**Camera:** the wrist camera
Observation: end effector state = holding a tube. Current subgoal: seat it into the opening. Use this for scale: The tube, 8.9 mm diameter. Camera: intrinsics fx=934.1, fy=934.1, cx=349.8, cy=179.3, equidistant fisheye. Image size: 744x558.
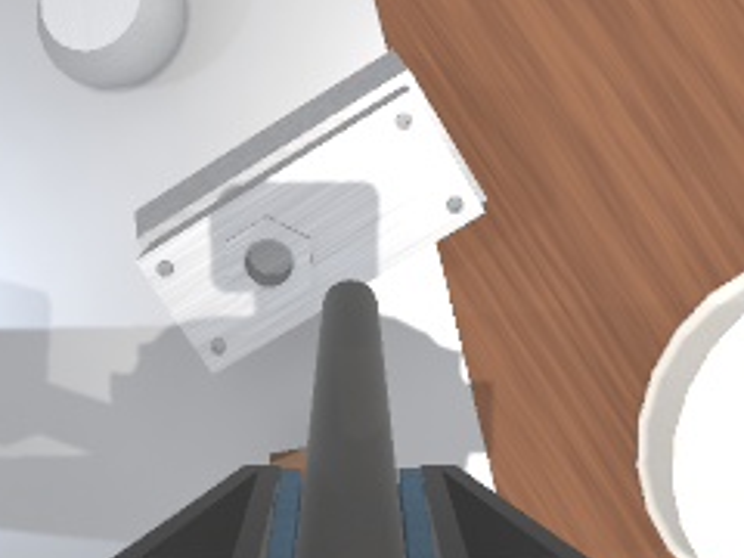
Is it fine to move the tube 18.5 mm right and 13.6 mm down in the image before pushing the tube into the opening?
No. That move goes the wrong way. Move the tube 18.5 mm left and 13.6 mm down in the image. Then guide it straight in.
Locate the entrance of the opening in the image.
[268, 264]
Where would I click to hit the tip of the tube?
[350, 306]
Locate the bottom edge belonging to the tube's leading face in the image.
[350, 333]
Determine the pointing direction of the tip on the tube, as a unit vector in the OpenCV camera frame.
[0.00, -0.13, 0.99]
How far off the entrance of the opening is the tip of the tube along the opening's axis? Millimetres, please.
Hard to tell from this far: about 70 to 94 mm. A closer look would help.
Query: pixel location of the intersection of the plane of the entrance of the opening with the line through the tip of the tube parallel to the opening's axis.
[344, 210]
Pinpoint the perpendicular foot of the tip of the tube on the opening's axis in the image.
[237, 385]
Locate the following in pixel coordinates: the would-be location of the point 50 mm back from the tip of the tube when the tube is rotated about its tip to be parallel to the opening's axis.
[359, 441]
